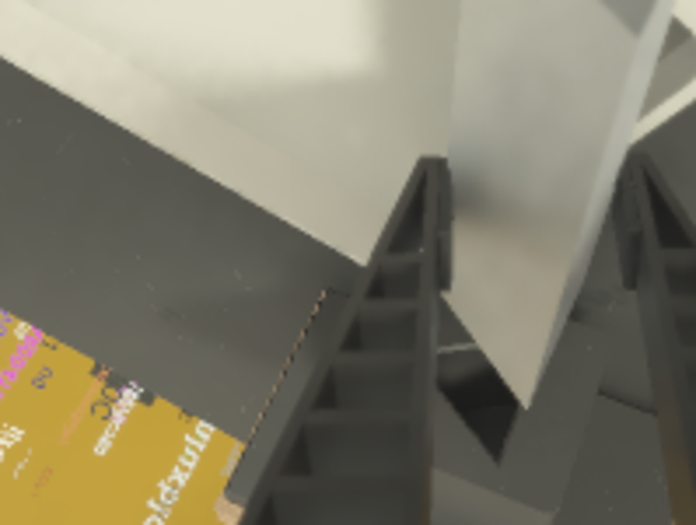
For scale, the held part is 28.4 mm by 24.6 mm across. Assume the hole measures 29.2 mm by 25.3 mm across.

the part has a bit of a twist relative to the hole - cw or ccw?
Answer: cw

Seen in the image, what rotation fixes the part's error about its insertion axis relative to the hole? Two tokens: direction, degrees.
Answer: anticlockwise 4

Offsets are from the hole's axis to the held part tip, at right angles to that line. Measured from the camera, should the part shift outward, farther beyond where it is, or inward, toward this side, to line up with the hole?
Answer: Outward

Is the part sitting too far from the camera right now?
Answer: No
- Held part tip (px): [516, 323]
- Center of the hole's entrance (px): [484, 382]
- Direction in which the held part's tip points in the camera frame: [-0.08, 0.59, 0.81]
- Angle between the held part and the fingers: 70°
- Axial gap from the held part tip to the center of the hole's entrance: 40 mm
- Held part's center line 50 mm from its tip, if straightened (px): [548, 186]
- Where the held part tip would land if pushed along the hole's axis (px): [498, 400]
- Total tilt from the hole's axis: 0°
